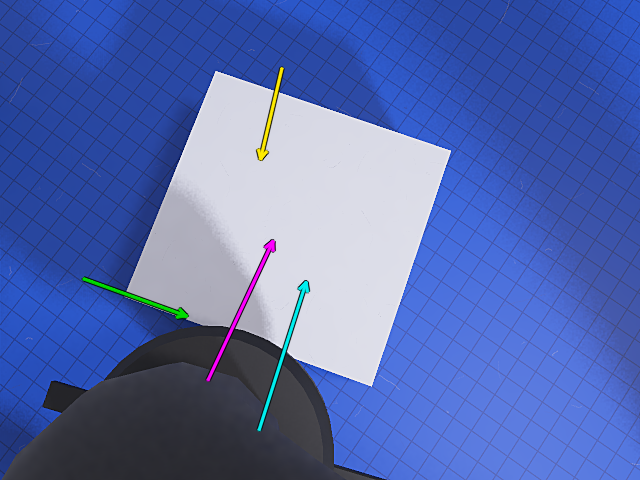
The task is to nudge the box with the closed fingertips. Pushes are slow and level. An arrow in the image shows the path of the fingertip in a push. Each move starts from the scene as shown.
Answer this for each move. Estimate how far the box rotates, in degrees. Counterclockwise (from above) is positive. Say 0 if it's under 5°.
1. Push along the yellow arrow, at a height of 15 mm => 9
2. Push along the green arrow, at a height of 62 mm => 17
